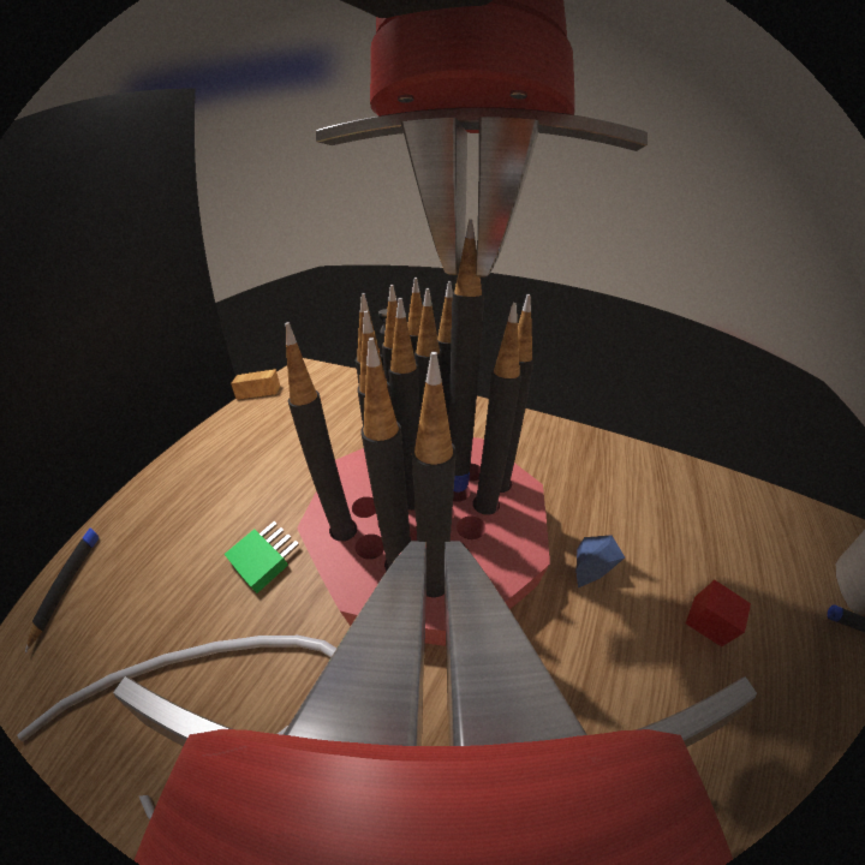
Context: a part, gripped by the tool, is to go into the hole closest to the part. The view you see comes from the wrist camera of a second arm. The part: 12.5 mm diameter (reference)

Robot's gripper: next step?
It's lined up and straight, so slide it straight in.
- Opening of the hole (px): (457, 491)
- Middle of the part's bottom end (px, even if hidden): (457, 484)
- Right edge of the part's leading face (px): (466, 485)
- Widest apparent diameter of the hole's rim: 27 px
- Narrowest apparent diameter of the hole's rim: 20 px
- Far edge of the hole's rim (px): (457, 481)
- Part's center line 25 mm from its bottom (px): (459, 451)
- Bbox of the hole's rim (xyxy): [443, 481, 470, 501]
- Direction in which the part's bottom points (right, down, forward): [0.00, 0.79, 0.61]
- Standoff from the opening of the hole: 6.5 mm
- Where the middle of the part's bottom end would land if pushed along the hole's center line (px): (456, 492)
